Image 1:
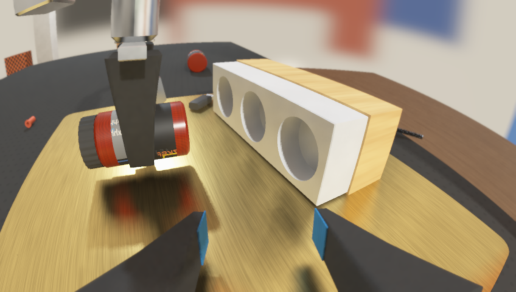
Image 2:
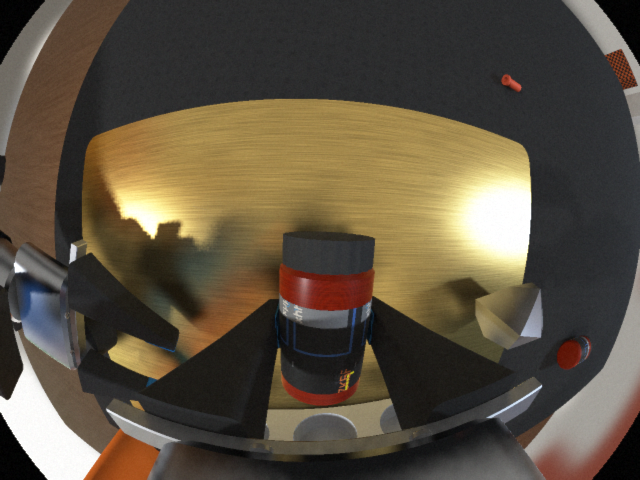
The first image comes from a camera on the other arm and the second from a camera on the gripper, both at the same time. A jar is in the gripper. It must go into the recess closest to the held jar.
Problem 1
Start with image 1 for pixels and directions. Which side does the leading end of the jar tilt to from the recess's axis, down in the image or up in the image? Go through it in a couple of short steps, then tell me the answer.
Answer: Leading end at (185, 127)
50 mm back along its center line: (121, 137)
If it were straight, that would be at (120, 140)
The difference has a component of 3.0 px up in the image
At about 1.38 px/mm, that's 3.0 / 1.38 = 2.2 mm
Its back end leans asin(2.2 / 50) = 3° that way, so its leading end points down in the image
=> Down
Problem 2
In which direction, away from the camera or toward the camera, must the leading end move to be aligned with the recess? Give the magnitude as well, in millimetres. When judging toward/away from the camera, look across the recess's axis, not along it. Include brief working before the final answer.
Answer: Image 1: leading end at (185, 127), recess at (252, 116)
Image 2: leading end at (320, 380), recess at (325, 435)
Let g be the gap along the axis, d the offset away from image 1's camera, and s the offset downward in image 1
s ≈ -0.6 mm
In image 1 it looks 50.7 mm out along the axis: 0.89 g + 0.46 d = 50.7
In image 2 it looks 0.7 mm across the axis (right is positive): 0.92 d - 0.39 s = 0.7
Solving: g = 56.7 mm, d = 0.5 mm
=> 0.5 mm toward
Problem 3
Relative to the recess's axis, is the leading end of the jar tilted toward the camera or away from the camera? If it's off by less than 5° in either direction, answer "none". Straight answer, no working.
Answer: Toward
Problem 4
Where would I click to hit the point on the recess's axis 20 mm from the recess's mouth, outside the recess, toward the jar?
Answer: (230, 120)
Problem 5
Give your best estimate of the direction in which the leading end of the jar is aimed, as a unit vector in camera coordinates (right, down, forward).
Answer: [0.92, -0.15, 0.36]
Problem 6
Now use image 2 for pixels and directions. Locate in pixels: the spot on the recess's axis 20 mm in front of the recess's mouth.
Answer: (323, 419)
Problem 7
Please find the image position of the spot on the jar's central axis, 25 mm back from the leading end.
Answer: (322, 344)
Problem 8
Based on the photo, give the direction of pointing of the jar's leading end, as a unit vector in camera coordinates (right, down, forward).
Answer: [-0.05, 0.99, 0.11]
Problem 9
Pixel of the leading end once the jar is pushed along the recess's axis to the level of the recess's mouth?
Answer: (326, 435)
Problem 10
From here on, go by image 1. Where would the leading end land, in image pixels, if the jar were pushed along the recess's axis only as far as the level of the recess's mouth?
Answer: (251, 116)
